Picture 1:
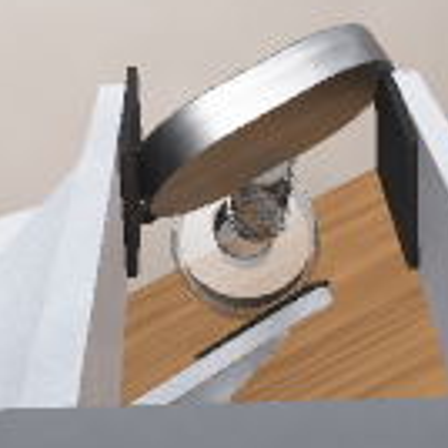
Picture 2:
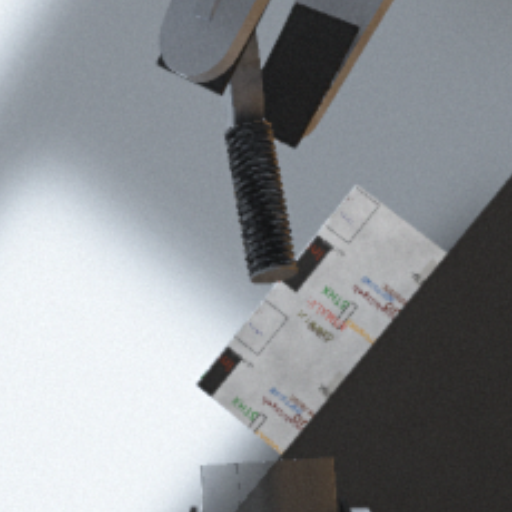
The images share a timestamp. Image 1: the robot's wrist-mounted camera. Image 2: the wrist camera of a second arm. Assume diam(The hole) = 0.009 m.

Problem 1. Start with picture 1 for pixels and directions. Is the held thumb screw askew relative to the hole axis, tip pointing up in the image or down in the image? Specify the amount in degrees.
Down, 7°
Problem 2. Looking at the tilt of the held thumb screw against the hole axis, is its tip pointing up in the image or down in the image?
Down
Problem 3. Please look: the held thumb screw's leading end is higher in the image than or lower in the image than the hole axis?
Lower
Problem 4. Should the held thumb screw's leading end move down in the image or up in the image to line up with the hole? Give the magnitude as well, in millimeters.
Up, 3 mm
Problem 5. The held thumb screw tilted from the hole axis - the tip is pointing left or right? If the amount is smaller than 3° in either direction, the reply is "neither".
neither
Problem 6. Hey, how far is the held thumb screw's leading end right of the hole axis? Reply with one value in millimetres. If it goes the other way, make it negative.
2
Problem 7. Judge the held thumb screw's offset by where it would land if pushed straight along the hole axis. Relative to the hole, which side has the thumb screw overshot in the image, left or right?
Right
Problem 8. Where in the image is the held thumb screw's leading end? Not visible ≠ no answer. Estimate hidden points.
x=257, y=213
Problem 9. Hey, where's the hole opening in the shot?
x=244, y=225
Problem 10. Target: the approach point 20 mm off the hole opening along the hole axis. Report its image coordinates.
x=243, y=204
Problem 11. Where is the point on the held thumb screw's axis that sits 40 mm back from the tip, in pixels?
x=262, y=101
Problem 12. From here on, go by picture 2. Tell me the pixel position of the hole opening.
x=265, y=461
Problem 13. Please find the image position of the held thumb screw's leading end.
x=273, y=276
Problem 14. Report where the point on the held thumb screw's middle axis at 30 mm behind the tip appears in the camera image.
x=242, y=97
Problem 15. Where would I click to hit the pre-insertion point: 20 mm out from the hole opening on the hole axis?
x=257, y=333
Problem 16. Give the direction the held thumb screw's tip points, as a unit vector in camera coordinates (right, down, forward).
[0.15, 0.98, -0.12]
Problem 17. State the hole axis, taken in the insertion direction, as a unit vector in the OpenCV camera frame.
[0.06, 1.00, -0.04]
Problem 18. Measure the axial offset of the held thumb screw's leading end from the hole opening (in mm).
29 mm
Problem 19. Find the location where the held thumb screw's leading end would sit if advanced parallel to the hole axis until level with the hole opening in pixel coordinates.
x=285, y=460
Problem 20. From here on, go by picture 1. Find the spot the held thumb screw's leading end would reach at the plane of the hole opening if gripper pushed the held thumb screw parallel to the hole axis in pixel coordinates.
x=256, y=243
